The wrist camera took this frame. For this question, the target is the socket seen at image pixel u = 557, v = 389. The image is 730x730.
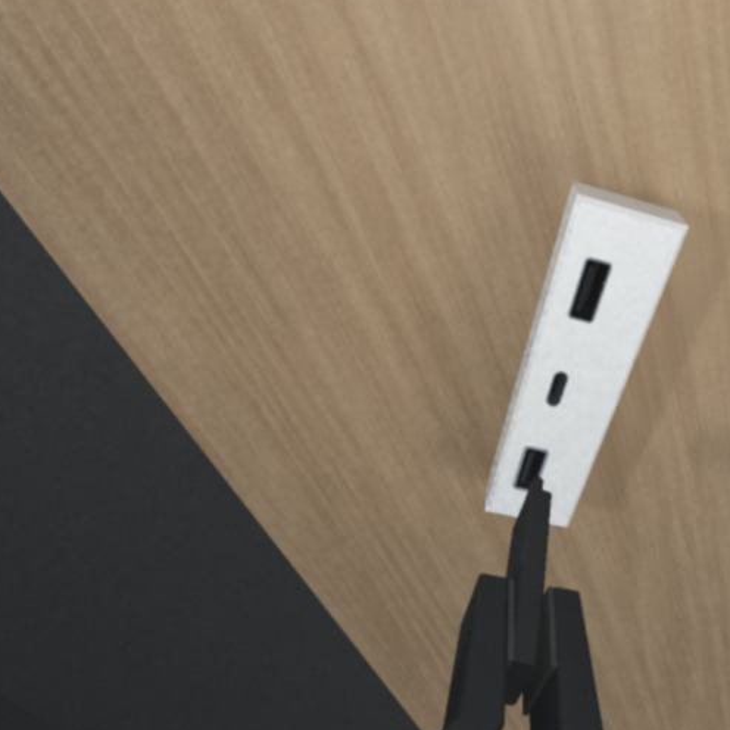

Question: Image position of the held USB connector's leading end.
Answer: (534, 489)
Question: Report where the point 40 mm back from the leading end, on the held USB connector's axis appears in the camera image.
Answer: (517, 639)
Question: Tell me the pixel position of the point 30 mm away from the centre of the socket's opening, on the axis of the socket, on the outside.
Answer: (563, 459)
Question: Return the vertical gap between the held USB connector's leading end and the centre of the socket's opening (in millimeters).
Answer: 22.8 mm
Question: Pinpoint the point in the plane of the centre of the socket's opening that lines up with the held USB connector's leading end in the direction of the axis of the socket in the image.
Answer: (532, 435)
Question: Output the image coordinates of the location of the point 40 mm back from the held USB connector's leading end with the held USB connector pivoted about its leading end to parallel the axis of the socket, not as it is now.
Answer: (537, 628)
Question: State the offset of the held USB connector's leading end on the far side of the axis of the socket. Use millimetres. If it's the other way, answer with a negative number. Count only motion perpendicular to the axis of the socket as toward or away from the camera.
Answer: 12.4
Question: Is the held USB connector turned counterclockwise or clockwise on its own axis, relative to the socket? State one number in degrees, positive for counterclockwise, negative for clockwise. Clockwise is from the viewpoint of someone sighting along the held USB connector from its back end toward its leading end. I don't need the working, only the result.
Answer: -2
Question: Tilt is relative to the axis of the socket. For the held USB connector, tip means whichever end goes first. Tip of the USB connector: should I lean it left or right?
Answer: Left.
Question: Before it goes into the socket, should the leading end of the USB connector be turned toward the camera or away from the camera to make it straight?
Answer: away
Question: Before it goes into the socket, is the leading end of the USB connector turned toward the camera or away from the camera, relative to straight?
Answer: toward
